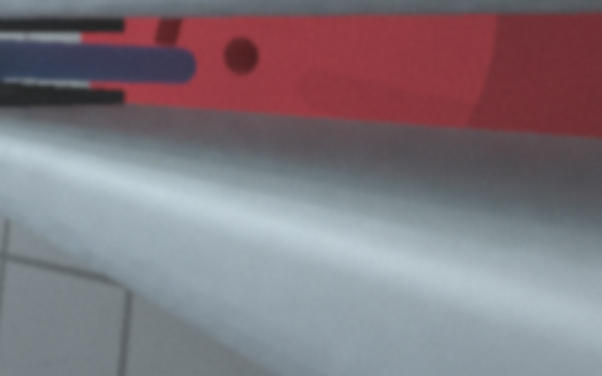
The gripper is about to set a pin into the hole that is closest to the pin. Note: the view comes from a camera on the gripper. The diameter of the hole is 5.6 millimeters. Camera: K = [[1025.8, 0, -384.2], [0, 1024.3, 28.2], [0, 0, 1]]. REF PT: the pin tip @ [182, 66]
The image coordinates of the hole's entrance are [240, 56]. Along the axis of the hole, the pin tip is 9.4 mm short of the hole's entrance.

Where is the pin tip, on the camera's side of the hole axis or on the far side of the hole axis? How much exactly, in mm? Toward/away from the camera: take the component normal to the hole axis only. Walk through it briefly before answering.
Tip at [182, 66], hole at [240, 56]
Gap along the axis ≈ 9.4 mm
Pushed straight in, it lands at [232, 65]
Its miss has a component of 9.0 px away from the camera
Scale that way ≈ 6.32 px/mm
Offset = 9.0 / 6.32 = 1.4 mm
Answer: 1.4 mm to the far side
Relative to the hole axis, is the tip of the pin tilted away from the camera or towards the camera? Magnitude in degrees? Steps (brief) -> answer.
Tip at [182, 66]
30 mm back along its center line: [21, 59]
If it were straight, that would be at [7, 66]
The difference has a component of 13.3 px towards the camera
At about 5.39 px/mm, that's 13.3 / 5.39 = 2.5 mm
Its tail end leans asin(2.5 / 30) = 5° that way, so its tip points away from the camera
Answer: 5 deg away
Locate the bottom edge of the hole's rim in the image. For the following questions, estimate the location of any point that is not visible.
[241, 75]
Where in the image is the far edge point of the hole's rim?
[223, 56]
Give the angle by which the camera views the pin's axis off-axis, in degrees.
37
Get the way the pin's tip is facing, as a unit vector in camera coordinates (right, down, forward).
[0.91, 0.04, 0.41]
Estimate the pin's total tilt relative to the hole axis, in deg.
5
